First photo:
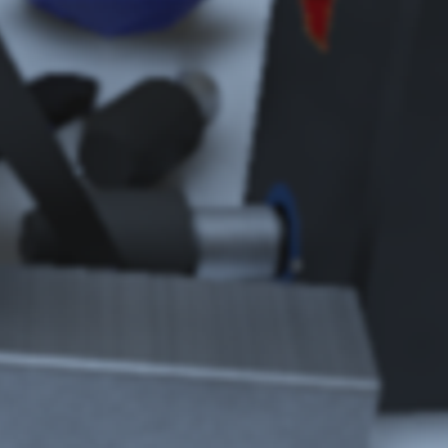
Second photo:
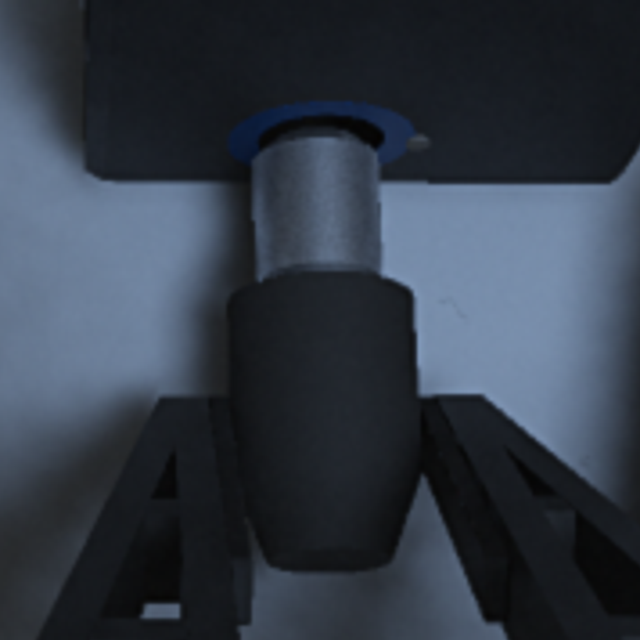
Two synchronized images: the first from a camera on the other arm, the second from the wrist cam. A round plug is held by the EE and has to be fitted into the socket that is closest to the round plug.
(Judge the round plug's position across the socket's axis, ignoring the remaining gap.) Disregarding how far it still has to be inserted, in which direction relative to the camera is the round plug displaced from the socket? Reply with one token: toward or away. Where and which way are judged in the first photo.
away
